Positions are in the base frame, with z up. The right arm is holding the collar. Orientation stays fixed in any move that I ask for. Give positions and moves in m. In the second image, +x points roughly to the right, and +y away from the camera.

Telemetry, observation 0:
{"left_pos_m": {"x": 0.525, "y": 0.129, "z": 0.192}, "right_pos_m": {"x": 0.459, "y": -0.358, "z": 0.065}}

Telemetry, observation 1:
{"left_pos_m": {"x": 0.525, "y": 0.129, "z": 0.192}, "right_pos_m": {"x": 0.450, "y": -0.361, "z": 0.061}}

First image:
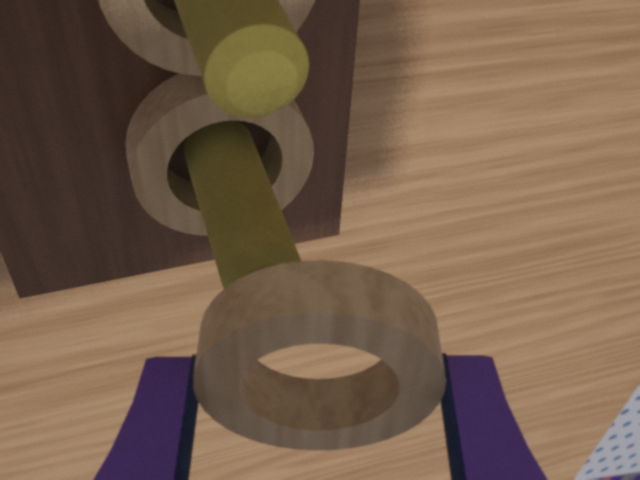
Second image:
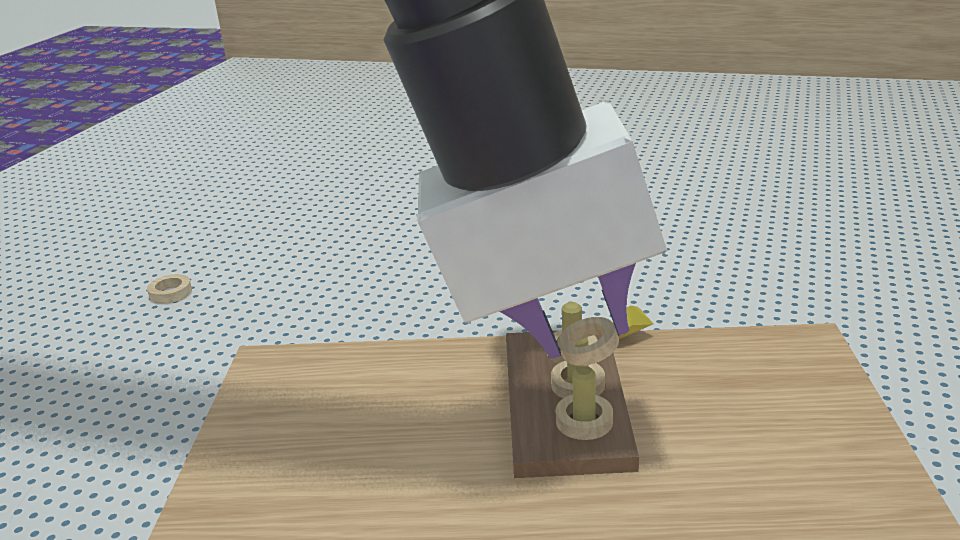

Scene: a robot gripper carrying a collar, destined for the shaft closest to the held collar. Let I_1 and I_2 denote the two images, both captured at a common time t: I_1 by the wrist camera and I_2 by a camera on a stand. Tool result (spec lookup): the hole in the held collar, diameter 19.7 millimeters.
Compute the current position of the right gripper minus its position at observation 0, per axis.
{"x": -0.009, "y": -0.003, "z": -0.004}
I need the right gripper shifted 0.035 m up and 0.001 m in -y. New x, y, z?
{"x": 0.450, "y": -0.362, "z": 0.096}
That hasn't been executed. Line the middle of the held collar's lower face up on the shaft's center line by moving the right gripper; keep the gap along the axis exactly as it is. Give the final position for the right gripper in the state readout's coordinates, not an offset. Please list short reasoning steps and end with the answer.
Now at {"x": 0.450, "y": -0.361, "z": 0.061}
Move by {"x": -0.004, "y": -0.002, "z": 0.000}
x: 0.450 - 0.004 = 0.446
y: -0.361 - 0.002 = -0.363
z: 0.061 + 0.000 = 0.061
=> {"x": 0.446, "y": -0.363, "z": 0.061}
